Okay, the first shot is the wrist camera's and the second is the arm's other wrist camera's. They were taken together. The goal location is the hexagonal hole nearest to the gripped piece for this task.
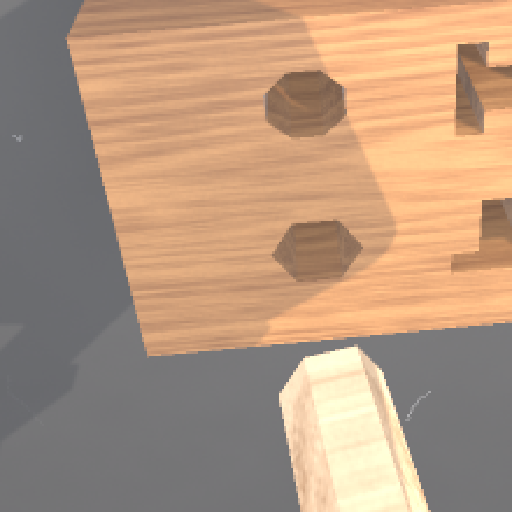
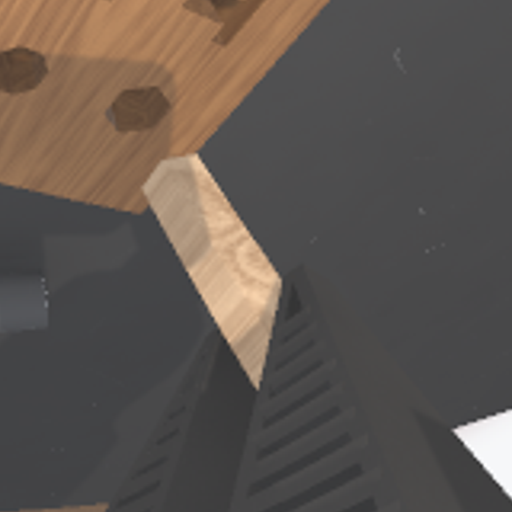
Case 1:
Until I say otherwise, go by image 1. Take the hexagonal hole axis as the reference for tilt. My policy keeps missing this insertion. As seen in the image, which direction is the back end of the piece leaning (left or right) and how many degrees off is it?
Right, 10 degrees
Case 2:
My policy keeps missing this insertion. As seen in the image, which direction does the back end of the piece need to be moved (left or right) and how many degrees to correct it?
Left, 10 degrees
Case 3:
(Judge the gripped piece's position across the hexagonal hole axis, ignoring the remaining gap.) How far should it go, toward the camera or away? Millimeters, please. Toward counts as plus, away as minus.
+3.1 mm
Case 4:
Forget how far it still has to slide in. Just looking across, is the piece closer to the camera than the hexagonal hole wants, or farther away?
farther away
